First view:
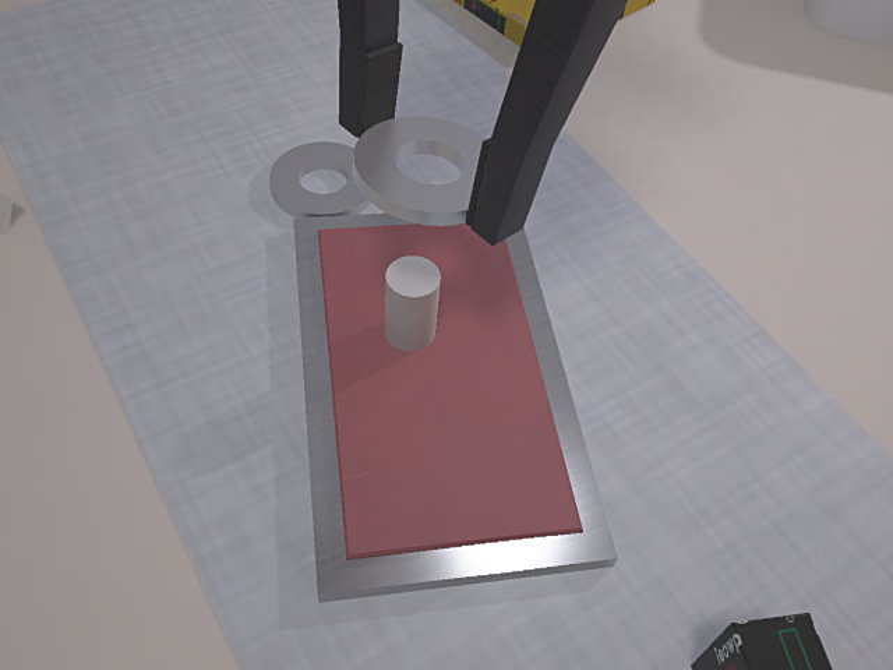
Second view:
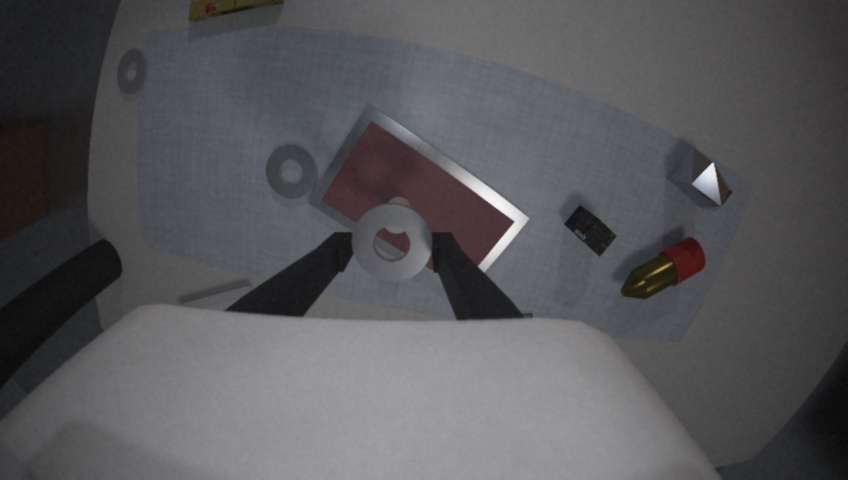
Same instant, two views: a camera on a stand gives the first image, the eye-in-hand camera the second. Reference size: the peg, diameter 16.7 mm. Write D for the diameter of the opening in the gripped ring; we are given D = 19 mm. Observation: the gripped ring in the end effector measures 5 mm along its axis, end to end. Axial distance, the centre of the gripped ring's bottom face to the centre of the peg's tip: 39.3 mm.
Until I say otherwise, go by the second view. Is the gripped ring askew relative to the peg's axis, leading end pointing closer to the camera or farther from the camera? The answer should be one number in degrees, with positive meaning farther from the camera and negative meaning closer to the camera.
+6
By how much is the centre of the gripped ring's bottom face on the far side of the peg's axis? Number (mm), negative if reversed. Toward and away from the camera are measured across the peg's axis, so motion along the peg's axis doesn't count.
-2.9
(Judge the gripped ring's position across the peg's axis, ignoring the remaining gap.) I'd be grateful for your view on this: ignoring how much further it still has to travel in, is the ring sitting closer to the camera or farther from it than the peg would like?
closer
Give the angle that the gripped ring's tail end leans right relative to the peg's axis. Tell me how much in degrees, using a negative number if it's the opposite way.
-1
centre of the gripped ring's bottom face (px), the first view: x=428, y=175
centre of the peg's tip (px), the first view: x=413, y=276
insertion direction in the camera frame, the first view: [-0.07, 0.61, 0.79]
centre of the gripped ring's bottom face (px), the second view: x=392, y=241
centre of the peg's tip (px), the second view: x=396, y=221
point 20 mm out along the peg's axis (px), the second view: x=393, y=232
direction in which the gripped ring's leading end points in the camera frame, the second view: [-0.01, -0.28, 0.96]
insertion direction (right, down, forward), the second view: [-0.01, -0.38, 0.92]
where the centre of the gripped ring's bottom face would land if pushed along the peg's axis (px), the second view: x=397, y=216
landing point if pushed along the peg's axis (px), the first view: x=421, y=272
